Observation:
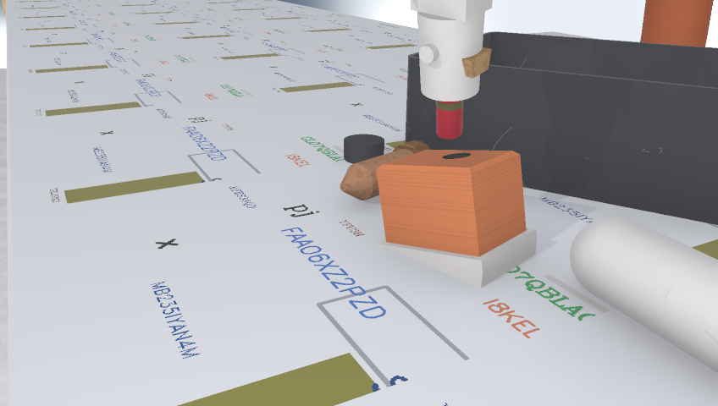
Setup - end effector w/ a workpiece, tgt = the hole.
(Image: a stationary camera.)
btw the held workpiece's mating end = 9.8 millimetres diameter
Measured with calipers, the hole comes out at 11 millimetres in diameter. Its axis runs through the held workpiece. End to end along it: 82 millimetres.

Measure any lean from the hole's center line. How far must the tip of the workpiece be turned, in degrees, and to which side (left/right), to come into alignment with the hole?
6 degrees, right

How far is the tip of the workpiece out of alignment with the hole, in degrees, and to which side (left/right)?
6 degrees, left

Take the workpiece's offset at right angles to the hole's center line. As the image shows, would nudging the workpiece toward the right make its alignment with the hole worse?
No

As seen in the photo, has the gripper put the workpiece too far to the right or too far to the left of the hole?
It has put it too far to the left.

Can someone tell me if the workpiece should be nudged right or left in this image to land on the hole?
It should be nudged right.

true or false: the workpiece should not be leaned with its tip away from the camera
true

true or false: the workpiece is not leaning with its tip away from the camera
false

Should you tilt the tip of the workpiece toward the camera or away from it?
toward
